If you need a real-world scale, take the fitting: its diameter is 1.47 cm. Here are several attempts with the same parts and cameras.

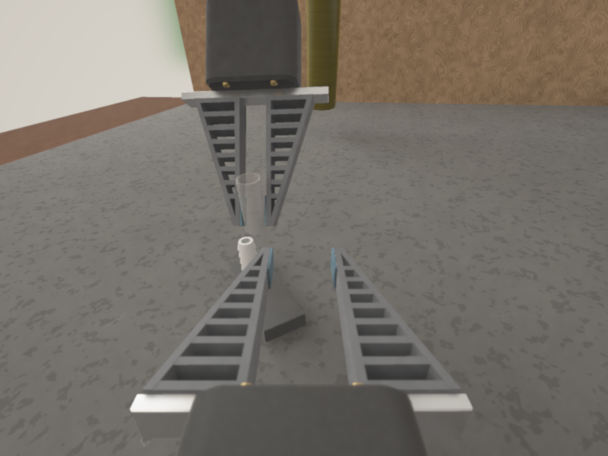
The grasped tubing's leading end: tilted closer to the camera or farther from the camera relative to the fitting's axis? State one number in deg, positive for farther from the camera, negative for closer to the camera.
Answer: 5
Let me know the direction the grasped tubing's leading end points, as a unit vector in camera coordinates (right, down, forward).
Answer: [0.05, 0.80, 0.60]

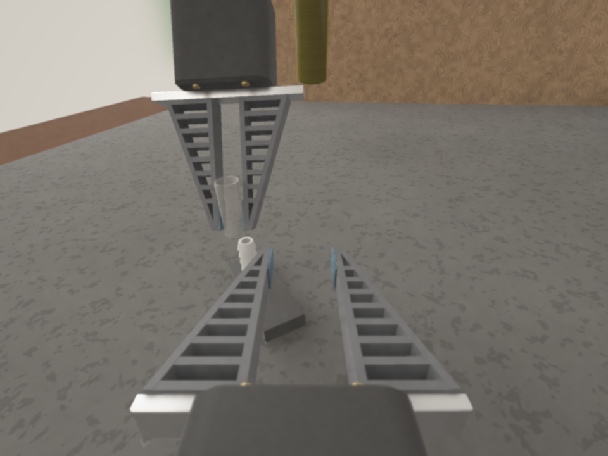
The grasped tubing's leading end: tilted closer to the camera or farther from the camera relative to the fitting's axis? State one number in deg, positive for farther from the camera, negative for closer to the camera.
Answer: 0
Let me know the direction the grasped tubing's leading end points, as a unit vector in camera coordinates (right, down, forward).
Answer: [0.05, 0.85, 0.53]

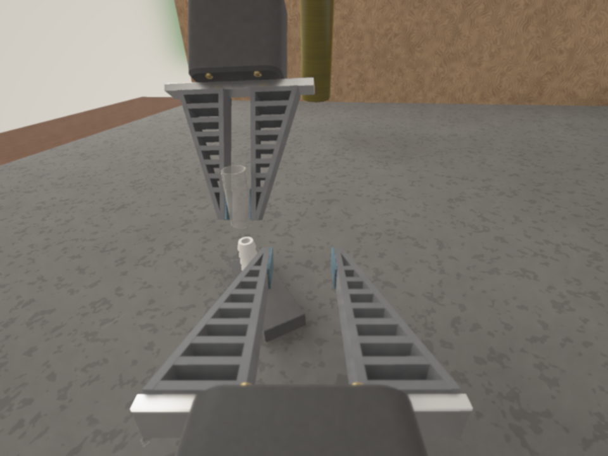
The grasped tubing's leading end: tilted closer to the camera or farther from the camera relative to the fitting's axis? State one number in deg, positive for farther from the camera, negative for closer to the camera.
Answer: 0
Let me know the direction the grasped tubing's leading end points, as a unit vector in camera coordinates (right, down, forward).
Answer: [0.05, 0.85, 0.53]

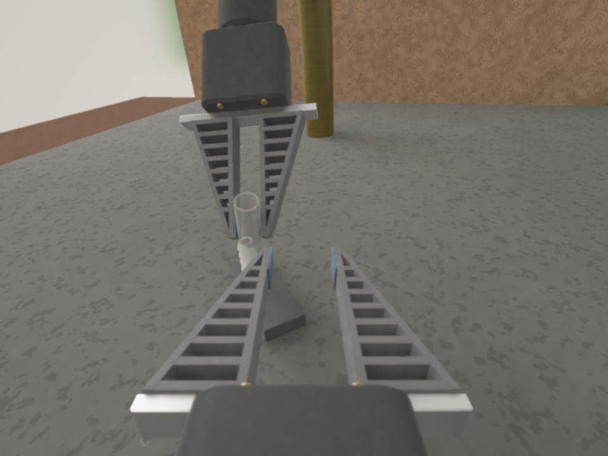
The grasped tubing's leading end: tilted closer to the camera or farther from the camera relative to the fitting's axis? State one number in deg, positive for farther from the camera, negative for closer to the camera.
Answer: 22
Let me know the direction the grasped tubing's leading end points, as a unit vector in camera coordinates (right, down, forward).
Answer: [-0.07, 0.61, 0.79]
